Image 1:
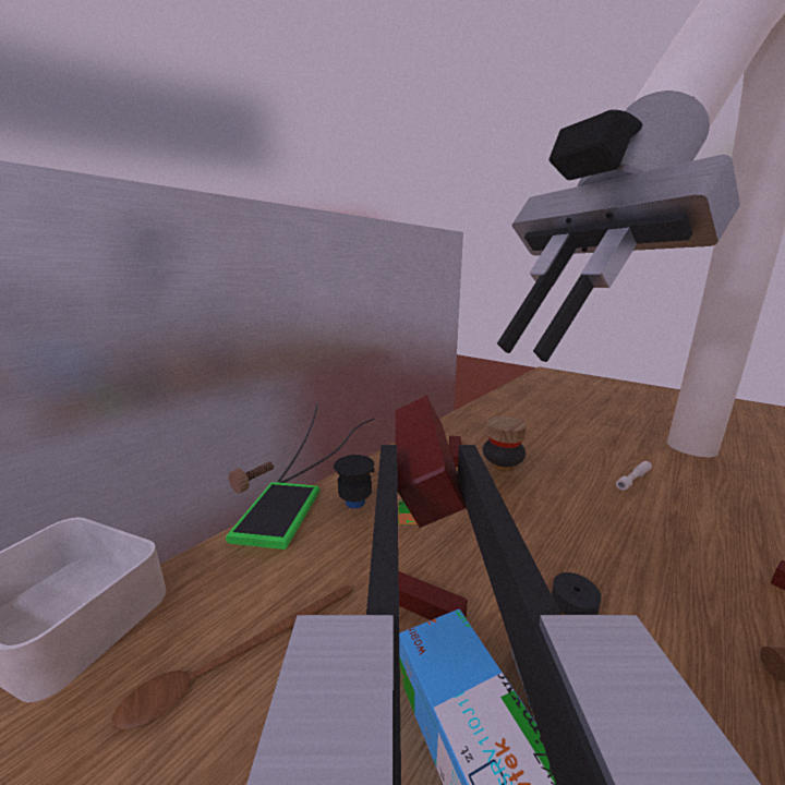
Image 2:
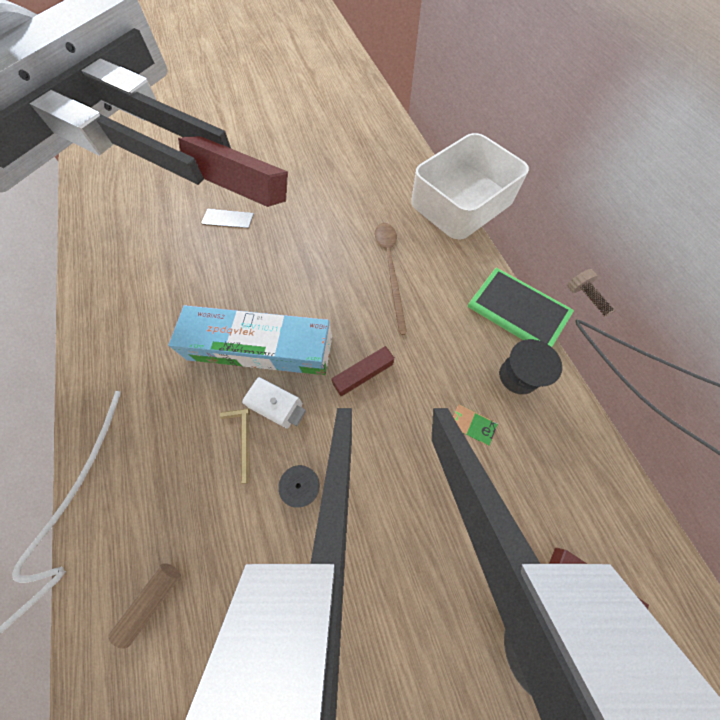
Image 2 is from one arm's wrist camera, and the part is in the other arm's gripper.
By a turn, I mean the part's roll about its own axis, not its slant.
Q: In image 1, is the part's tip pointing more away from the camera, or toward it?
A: Away
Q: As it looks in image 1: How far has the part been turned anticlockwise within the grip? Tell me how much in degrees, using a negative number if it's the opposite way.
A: 28
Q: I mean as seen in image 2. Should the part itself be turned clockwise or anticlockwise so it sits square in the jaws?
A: Anticlockwise
